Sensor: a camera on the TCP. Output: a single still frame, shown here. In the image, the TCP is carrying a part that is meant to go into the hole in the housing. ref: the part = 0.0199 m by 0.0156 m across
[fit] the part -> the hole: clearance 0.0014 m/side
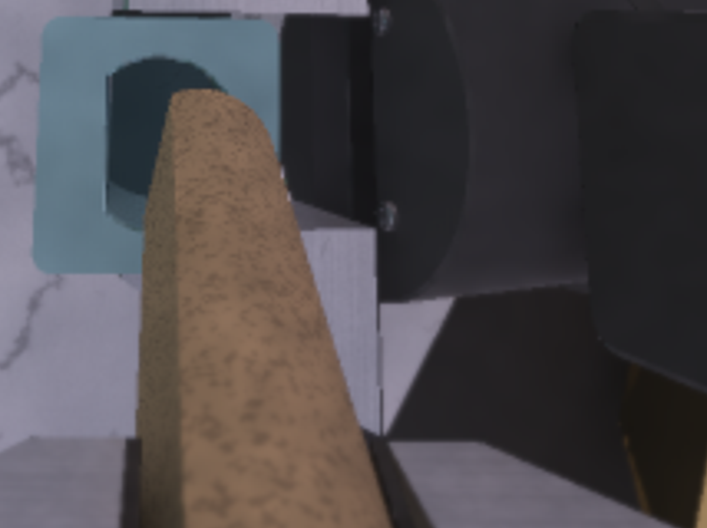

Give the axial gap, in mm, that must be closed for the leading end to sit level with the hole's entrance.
Hard to tell from nearly end-on: probably 0 to 13 mm. A look from the side would help.
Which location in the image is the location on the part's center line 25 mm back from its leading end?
[209, 257]
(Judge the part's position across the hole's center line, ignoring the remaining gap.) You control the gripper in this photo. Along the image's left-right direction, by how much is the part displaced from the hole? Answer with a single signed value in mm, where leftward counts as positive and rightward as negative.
-5.3 mm
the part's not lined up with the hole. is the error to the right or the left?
to the right
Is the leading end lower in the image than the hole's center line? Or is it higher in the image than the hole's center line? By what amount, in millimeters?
1.9 mm lower
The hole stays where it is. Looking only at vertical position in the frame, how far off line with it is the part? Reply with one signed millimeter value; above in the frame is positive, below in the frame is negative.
-1.9 mm
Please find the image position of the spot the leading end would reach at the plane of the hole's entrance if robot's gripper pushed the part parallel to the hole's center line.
[196, 157]
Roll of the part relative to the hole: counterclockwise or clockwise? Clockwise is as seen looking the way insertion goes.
clockwise
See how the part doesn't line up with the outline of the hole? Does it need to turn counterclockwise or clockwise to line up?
counterclockwise
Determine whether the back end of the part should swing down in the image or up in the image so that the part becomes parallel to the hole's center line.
up
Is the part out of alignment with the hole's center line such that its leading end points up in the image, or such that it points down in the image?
up
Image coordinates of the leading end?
[200, 163]
